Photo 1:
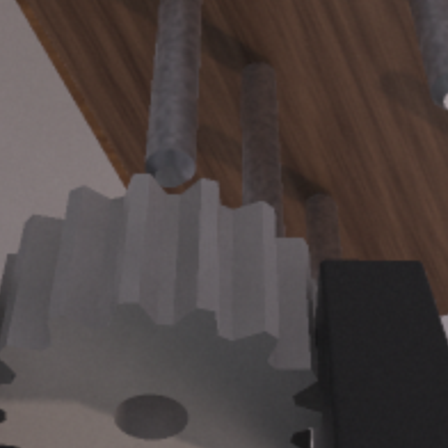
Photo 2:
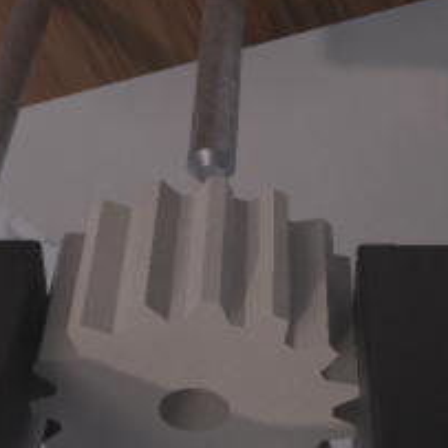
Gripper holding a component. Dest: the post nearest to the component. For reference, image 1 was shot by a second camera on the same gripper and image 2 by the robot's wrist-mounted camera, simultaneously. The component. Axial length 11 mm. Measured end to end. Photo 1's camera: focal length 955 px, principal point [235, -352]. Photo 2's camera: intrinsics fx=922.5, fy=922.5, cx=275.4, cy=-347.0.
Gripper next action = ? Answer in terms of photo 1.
It's lined up and straight, so push it straight on.
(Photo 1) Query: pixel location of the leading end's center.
[160, 283]
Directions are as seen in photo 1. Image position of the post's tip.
[169, 177]
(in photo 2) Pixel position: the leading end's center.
[203, 280]
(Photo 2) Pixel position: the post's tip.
[210, 175]
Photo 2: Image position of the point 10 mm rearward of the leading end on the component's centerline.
[194, 399]
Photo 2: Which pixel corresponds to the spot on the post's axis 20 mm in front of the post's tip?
[193, 387]
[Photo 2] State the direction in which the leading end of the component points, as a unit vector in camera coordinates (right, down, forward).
[0.00, -0.39, 0.92]
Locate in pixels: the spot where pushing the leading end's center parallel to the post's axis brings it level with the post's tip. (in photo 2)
[211, 176]
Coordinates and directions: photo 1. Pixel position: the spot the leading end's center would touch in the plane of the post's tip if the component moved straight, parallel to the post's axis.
[167, 176]
